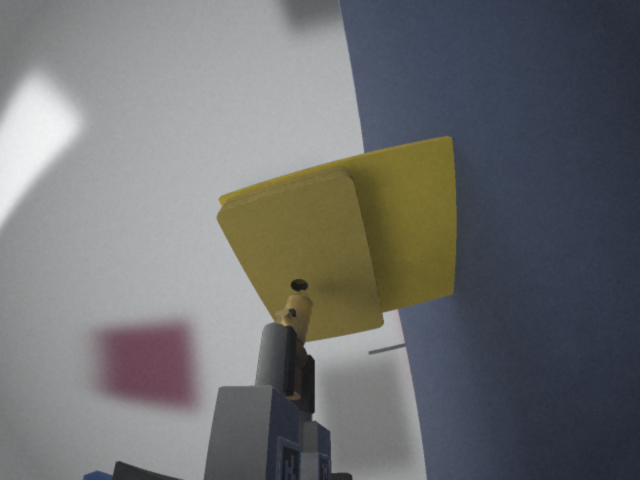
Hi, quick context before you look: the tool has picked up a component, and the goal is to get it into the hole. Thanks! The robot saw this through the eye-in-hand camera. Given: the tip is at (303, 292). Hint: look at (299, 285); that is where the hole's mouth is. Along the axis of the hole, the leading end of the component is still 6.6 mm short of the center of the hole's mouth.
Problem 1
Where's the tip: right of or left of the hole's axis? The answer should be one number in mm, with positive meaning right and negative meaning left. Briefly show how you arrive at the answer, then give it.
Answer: Tip at (303, 292), hole at (299, 285)
Gap along the axis ≈ 6.6 mm
Pushed straight in, it lands at (303, 283)
Its miss has a component of 4.1 px right
Scale that way ≈ 1.89 px/mm
Offset = 4.1 / 1.89 = 2.2 mm
Final answer: +2.2
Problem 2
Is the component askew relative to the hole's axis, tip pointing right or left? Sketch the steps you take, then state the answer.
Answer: Tip at (303, 292)
10 mm back along its center line: (299, 308)
If it were straight, that would be at (302, 306)
The difference has a component of 3.2 px left
At about 2.08 px/mm, that's 3.2 / 2.08 = 1.5 mm
Its tail end leans asin(1.5 / 10) = 9° that way, so its tip points right
Final answer: right
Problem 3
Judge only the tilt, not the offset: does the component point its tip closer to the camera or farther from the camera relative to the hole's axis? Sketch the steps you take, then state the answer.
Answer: If it were straight, the component would be seen about 44° from end-on
It's seen about 52° from end-on
Its tail end leans 52 - 44 = 8° farther from the camera, so its tip points closer to the camera
Final answer: closer
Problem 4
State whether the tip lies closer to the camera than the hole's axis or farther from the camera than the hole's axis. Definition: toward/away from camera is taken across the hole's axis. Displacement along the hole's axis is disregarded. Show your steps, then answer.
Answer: Tip at (303, 292), hole at (299, 285)
Gap along the axis ≈ 6.6 mm
Pushed straight in, it lands at (303, 283)
Its miss has a component of 1.9 px closer to the camera
Scale that way ≈ 1.38 px/mm
Offset = 1.9 / 1.38 = 1.4 mm
Final answer: closer
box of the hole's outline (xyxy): [290, 278, 308, 291]
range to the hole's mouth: 14.1 cm
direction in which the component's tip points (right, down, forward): [0.15, -0.63, 0.76]
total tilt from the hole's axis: 12°
